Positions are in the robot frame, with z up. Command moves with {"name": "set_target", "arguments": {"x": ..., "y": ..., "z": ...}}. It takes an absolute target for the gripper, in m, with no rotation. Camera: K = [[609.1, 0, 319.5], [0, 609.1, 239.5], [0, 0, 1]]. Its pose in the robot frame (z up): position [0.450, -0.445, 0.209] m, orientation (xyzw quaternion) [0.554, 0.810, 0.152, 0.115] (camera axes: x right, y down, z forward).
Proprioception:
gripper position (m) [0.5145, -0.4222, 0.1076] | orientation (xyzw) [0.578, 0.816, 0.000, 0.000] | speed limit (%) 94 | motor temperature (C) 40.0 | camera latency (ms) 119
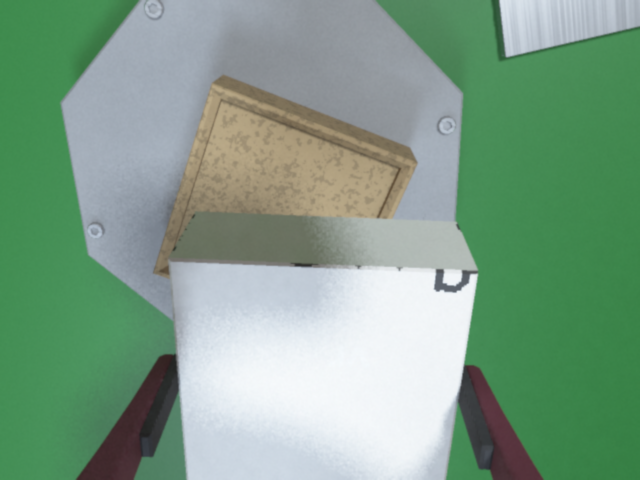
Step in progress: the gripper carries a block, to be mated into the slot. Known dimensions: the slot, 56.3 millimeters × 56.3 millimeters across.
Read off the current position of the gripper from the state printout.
[0.5145, -0.4222, 0.1076]
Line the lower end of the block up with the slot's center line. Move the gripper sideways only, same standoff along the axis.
{"name": "set_target", "arguments": {"x": 0.5163, "y": -0.4362, "z": 0.1076}}
